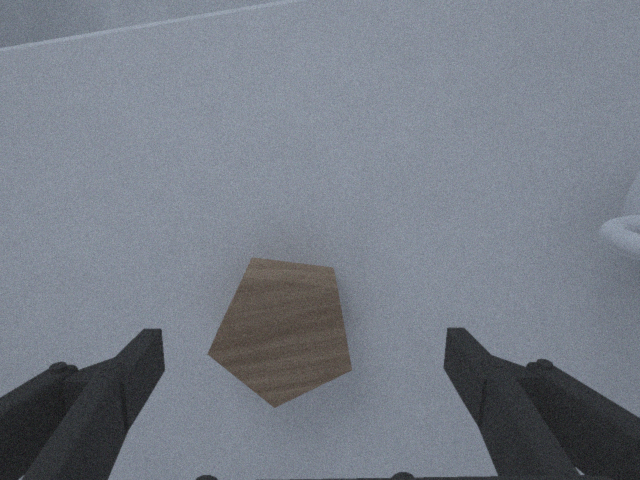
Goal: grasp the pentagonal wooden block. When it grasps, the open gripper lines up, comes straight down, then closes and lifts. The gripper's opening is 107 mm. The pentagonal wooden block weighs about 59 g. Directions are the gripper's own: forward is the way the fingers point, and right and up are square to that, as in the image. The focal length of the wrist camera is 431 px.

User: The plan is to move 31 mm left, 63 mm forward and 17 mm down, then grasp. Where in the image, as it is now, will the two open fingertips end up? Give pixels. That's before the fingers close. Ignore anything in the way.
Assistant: (144, 320) and (347, 319)

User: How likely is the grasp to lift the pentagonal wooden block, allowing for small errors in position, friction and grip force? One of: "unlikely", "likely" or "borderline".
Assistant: likely

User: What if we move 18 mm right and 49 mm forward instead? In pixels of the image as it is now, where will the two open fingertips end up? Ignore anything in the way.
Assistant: (233, 300) and (451, 299)

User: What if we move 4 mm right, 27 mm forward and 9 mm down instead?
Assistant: (192, 337) and (432, 336)
